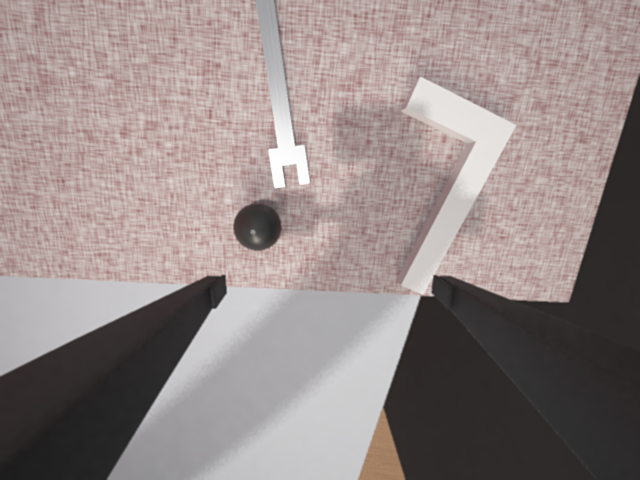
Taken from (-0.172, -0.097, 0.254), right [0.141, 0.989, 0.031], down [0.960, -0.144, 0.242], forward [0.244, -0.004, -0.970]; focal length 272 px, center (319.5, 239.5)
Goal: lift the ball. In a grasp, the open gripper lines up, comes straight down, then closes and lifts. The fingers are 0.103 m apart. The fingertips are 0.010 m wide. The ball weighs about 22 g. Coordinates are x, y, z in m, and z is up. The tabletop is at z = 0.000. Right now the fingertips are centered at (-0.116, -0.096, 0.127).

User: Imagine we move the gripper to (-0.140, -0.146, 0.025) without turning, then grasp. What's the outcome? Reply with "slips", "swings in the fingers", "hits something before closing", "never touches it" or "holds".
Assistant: holds

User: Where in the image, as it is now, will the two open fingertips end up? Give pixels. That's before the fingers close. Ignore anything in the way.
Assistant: (198, 217) and (320, 218)

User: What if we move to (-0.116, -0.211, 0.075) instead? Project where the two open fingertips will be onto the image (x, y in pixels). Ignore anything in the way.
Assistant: (82, 277) and (234, 278)

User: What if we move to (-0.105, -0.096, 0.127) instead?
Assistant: (231, 304) and (432, 304)

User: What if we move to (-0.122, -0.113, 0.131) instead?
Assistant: (185, 282) and (400, 282)

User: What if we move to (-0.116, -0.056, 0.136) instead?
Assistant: (304, 279) and (522, 279)
